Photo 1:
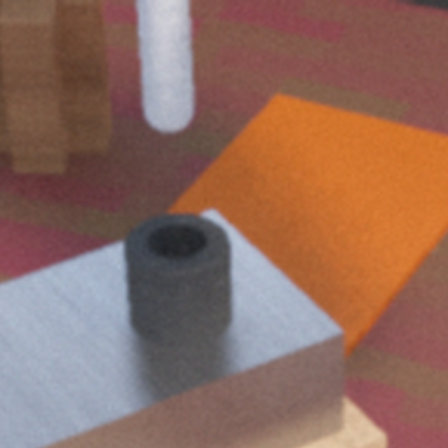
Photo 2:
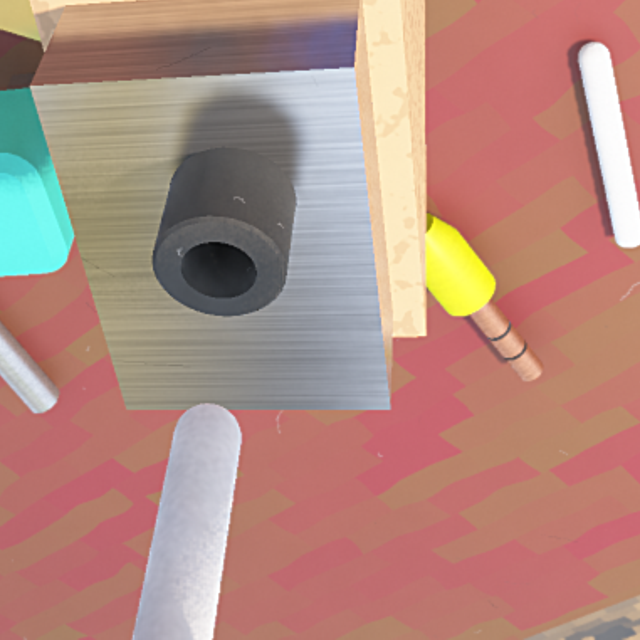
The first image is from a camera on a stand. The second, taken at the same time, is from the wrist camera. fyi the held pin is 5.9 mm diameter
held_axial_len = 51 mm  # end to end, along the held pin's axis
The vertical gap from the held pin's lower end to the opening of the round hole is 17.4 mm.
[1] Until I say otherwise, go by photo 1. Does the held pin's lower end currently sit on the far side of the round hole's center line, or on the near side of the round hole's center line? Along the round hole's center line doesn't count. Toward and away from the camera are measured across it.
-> Near side
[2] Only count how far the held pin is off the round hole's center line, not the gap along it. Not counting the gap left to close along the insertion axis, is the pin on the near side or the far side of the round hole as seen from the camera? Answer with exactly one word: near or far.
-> near
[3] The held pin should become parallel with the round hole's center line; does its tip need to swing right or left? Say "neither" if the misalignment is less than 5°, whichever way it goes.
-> neither
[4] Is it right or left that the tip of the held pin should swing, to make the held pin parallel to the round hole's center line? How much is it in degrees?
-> 0°
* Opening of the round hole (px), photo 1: [176, 241]
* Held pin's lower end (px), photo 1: [170, 127]
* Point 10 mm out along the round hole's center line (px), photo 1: [173, 172]
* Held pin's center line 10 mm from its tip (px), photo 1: [165, 52]
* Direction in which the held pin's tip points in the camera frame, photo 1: [0.02, 0.70, 0.71]
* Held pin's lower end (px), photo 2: [211, 412]
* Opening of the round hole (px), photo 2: [218, 270]
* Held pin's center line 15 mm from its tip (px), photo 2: [186, 559]
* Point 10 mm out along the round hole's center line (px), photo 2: [204, 344]
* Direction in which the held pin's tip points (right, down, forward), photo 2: [0.13, -0.61, 0.78]
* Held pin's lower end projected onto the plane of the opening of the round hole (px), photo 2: [235, 277]
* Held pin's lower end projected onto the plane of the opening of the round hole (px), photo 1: [176, 249]
